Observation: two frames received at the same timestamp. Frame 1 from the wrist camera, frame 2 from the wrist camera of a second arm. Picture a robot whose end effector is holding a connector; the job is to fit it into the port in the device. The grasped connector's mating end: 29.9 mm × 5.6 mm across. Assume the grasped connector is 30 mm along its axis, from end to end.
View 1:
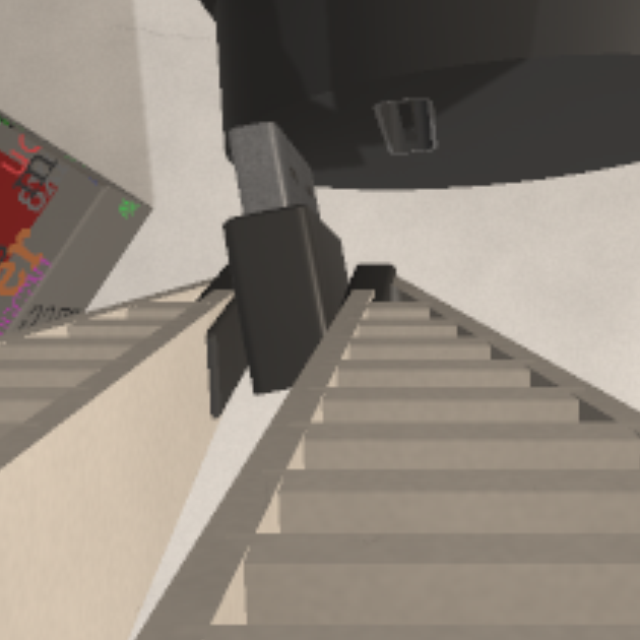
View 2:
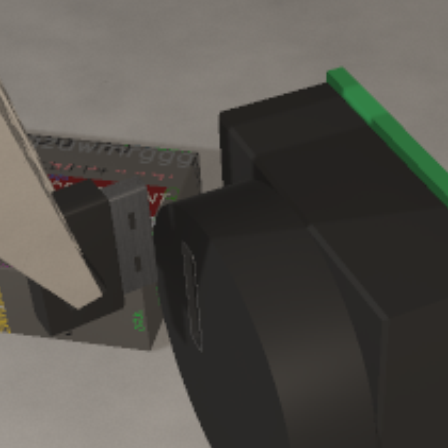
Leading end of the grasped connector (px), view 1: [273, 150]
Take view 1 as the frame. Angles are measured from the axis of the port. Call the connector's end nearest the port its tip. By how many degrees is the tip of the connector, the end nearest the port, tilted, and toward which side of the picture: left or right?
6° to the left
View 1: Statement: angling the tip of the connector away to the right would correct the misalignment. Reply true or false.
true
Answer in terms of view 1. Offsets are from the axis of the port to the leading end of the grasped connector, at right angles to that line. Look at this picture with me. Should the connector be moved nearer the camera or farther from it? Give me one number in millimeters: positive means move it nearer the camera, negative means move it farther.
-8.3 mm
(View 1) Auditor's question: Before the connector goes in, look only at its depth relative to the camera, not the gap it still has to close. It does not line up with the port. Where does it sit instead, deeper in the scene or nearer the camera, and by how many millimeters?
Nearer the camera, 8.3 mm
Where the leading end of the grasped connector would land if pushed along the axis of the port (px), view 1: [271, 123]
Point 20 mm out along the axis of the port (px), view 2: [114, 324]
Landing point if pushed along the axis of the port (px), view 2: [161, 225]
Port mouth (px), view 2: [192, 298]
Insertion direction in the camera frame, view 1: [-0.09, -0.99, 0.11]
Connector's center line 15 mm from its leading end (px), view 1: [294, 264]
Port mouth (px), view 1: [408, 129]
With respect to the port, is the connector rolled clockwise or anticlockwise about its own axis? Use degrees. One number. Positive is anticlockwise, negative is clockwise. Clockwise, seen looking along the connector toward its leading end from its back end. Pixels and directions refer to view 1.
0
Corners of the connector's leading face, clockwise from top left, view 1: [225, 128], [273, 119], [311, 168], [273, 175]
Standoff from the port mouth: 3.6 mm
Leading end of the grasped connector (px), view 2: [147, 229]
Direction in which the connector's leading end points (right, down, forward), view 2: [0.84, -0.40, 0.37]
